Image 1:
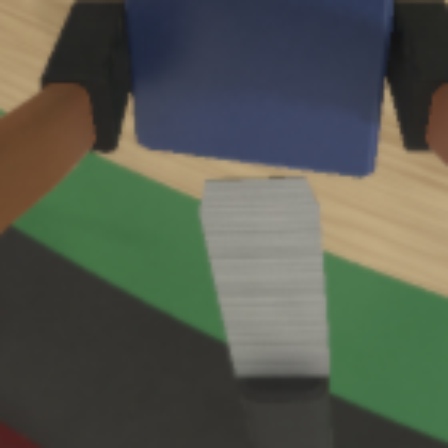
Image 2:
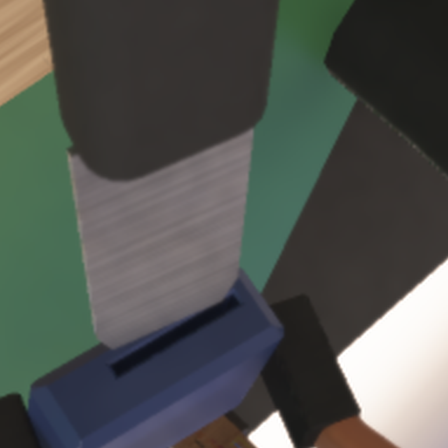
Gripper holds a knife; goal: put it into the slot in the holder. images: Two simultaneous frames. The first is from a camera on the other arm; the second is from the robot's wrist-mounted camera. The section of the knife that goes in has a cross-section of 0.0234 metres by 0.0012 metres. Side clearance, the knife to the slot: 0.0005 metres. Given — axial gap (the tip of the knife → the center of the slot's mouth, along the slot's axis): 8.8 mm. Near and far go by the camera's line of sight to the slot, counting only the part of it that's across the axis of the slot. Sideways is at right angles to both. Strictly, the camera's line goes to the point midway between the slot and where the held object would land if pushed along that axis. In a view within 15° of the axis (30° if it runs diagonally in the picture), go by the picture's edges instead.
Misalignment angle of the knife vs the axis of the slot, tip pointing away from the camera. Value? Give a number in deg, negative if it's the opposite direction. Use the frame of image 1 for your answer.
-4
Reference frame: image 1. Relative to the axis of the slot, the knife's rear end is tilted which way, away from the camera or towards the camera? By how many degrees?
away, 4°
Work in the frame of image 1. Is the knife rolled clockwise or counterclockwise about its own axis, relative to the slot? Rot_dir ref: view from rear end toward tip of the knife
clockwise
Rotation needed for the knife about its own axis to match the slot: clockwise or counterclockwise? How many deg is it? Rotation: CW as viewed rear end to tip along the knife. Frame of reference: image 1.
counterclockwise, 8°
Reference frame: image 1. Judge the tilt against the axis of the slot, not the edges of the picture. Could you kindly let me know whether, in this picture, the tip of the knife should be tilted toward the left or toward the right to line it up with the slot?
The tip should be tilted toward the right.
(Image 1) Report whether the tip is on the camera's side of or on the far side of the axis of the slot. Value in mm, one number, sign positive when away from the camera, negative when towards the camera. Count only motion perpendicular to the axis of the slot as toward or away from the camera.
-0.5
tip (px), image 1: (254, 178)
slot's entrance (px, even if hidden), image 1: (238, 138)
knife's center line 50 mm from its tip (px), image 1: (277, 335)
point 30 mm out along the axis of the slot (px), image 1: (238, 257)
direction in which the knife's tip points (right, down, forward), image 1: [-0.10, -0.86, -0.51]
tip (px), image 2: (166, 323)
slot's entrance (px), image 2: (176, 333)
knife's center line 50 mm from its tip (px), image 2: (164, 181)
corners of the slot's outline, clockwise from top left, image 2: (110, 364), (233, 292), (240, 302), (117, 375)
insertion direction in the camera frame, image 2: [-0.14, 0.31, 0.94]
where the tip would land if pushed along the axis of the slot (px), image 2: (159, 341)
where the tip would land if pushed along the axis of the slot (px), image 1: (255, 140)
